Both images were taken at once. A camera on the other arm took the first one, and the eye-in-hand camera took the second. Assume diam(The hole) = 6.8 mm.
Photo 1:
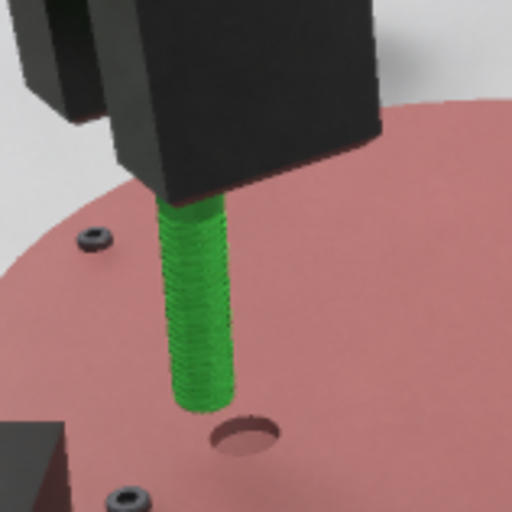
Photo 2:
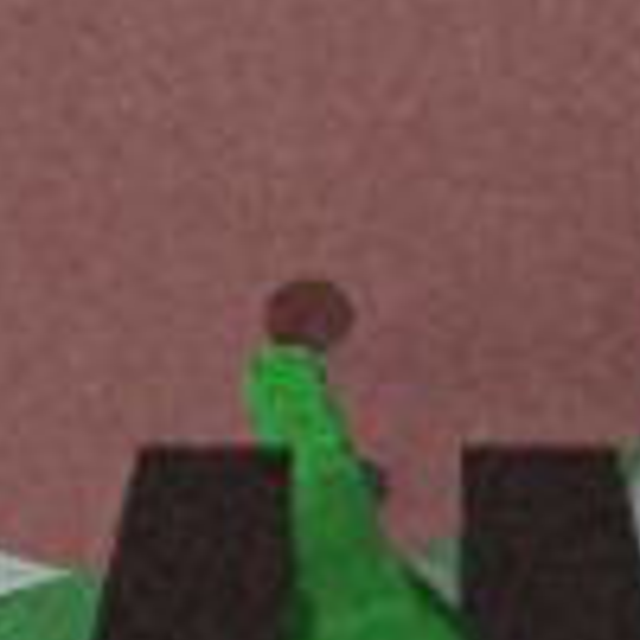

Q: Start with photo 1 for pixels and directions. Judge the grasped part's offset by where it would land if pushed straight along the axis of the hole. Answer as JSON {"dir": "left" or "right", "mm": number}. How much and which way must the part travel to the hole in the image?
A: {"dir": "right", "mm": 3.2}
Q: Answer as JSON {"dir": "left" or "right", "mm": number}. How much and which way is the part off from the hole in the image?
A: {"dir": "left", "mm": 3.2}
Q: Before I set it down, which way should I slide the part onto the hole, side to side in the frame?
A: Right
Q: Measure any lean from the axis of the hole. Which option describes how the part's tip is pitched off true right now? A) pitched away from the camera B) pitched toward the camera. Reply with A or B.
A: A
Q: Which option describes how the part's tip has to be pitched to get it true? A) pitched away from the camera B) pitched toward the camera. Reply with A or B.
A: B
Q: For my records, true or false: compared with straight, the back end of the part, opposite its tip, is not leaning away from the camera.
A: True
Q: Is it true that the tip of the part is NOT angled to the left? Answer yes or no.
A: no
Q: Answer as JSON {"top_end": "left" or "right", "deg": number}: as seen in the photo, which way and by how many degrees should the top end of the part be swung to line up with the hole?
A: {"top_end": "left", "deg": 4}
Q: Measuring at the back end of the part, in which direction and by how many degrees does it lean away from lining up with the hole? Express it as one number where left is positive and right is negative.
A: -4°
